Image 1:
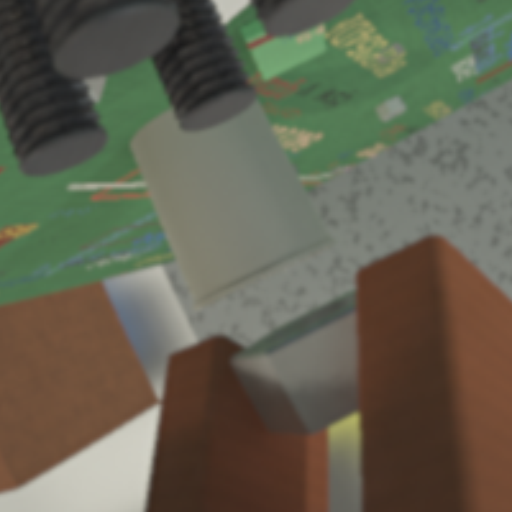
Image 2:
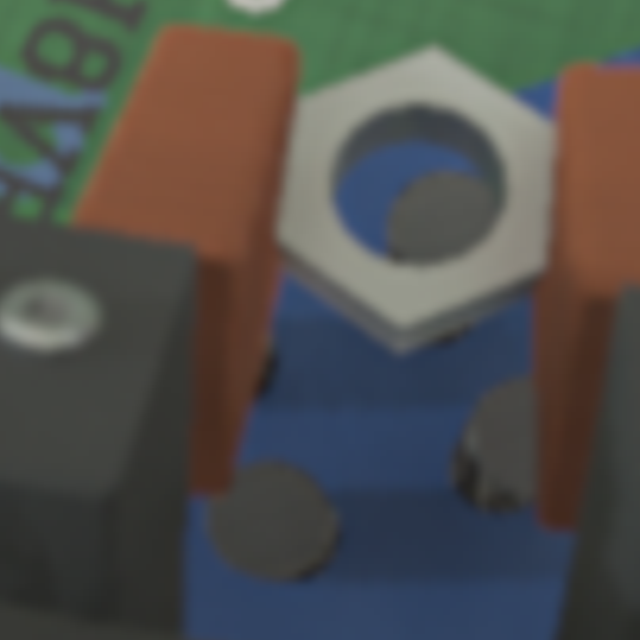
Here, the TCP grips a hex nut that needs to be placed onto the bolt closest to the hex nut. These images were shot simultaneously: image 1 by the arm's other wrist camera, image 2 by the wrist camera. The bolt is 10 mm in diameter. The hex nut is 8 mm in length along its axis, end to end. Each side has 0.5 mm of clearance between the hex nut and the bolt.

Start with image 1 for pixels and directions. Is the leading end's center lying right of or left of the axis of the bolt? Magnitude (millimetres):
Left, 0.8 mm

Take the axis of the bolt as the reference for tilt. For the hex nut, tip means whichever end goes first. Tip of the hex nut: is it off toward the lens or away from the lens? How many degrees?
Toward the lens, 1.6°

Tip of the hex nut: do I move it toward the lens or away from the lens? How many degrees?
Away from the lens, 1.6°

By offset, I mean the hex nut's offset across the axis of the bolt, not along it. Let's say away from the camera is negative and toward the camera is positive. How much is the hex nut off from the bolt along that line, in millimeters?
+6.4 mm

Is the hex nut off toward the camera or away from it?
toward

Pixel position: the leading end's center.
(312, 318)

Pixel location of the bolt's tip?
(220, 113)

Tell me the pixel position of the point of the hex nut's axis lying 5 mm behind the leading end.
(335, 362)

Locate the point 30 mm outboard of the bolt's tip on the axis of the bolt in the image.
(341, 357)

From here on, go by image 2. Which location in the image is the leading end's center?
(414, 219)

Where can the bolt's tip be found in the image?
(448, 223)

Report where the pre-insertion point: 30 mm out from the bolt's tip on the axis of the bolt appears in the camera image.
(470, 117)

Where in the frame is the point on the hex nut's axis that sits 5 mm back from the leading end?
(416, 199)

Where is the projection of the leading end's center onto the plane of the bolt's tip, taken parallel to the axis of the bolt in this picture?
(406, 288)

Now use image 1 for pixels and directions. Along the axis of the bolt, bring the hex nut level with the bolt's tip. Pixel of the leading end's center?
(206, 101)

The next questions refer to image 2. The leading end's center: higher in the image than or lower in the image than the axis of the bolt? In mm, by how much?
Lower, 5.4 mm

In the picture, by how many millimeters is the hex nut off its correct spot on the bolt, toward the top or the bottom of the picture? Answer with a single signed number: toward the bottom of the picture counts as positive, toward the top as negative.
+5.4 mm
